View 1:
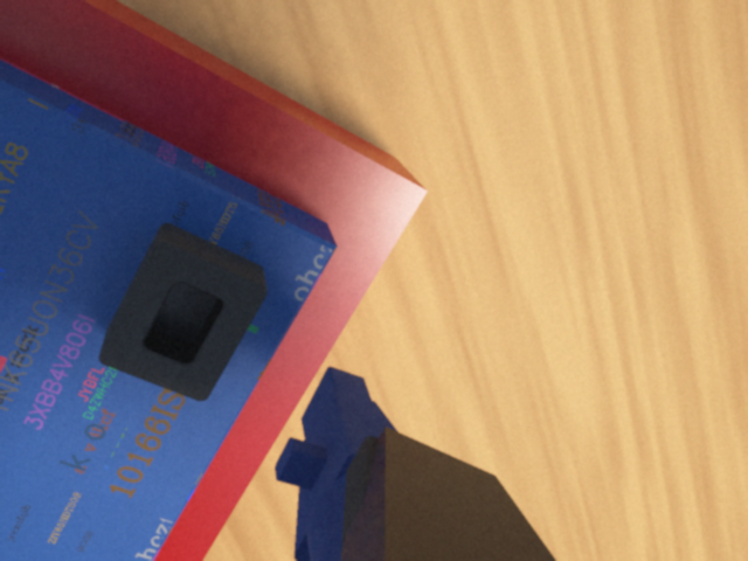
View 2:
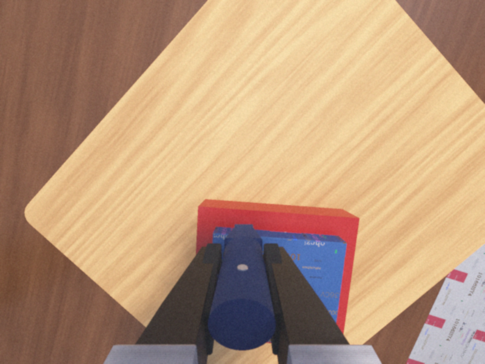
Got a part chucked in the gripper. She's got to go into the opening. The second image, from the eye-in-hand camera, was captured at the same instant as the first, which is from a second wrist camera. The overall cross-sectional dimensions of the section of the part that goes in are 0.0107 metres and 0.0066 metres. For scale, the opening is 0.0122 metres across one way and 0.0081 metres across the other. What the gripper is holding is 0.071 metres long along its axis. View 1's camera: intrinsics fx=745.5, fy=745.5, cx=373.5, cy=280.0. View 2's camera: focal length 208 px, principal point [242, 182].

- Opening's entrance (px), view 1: [183, 325]
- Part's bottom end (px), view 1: [332, 397]
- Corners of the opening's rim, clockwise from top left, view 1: [176, 280], [226, 302], [190, 367], [140, 347]
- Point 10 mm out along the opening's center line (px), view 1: [180, 356]
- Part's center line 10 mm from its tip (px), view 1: [341, 433]
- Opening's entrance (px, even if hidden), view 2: [240, 268]
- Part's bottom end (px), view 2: [243, 229]
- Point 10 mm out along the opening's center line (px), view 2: [239, 277]
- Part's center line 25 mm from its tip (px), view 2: [243, 247]
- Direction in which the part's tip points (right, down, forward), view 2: [0.01, -0.11, 0.99]
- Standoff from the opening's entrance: 2.7 mm
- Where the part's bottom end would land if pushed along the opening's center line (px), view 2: [243, 227]
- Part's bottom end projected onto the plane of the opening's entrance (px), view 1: [329, 389]

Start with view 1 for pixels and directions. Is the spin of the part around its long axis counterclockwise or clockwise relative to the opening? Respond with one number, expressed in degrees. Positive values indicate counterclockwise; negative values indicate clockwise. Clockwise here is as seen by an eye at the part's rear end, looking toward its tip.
4.1

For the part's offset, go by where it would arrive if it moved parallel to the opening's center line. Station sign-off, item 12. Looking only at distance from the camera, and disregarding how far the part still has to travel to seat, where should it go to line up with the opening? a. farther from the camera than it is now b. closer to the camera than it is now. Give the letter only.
b

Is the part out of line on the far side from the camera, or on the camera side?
On the far side from the camera, 14.5 mm.

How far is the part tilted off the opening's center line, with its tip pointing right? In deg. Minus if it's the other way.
0.2

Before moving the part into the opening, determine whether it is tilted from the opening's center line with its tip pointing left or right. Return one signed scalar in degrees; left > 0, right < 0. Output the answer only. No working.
-0.2
